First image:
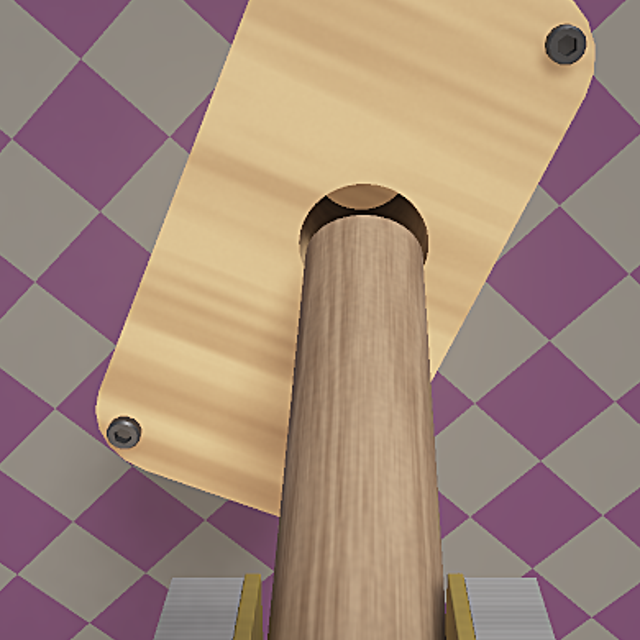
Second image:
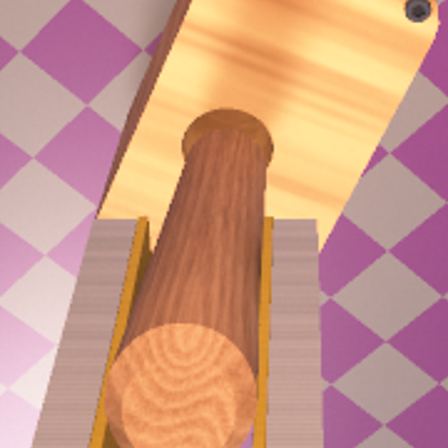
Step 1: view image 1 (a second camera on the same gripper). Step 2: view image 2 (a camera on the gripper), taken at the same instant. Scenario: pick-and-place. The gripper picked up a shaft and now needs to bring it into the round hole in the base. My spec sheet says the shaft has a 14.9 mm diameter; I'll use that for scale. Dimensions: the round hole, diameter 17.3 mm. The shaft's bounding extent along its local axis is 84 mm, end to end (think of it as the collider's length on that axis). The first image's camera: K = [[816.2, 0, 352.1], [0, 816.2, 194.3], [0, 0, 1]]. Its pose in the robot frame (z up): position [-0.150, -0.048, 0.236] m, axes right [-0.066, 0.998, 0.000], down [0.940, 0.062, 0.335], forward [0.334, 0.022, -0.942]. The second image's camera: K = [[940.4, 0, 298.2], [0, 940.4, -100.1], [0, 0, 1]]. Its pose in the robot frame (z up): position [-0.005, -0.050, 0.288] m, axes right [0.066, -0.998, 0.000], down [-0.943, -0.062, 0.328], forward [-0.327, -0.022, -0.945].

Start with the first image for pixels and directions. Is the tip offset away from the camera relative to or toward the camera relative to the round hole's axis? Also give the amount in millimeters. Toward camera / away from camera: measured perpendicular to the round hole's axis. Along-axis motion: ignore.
toward, 1.1 mm
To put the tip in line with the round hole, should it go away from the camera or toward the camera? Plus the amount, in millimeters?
away, 1.1 mm
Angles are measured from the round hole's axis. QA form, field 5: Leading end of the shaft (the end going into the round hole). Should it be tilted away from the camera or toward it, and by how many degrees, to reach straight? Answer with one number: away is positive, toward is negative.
19°
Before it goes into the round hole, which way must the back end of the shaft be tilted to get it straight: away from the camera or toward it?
The back end must be tilted 19° toward the camera.
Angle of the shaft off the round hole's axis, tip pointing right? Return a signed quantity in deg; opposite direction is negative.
2
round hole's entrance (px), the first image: [363, 245]
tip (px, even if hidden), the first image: [364, 249]
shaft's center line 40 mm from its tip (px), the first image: [358, 551]
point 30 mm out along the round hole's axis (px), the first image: [367, 364]
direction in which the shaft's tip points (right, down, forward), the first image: [0.02, -0.63, 0.78]
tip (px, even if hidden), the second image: [226, 165]
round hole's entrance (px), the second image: [227, 148]
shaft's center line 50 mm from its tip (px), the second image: [205, 271]
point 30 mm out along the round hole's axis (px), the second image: [214, 258]
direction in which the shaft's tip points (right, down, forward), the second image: [-0.02, 0.00, 1.00]
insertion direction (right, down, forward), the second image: [0.00, -0.33, 0.94]
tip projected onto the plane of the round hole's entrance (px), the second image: [227, 153]
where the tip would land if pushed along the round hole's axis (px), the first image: [363, 237]
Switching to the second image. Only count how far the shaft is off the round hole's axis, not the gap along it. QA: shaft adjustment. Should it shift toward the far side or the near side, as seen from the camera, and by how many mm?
Near side, 1.1 mm
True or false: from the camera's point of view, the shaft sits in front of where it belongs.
False
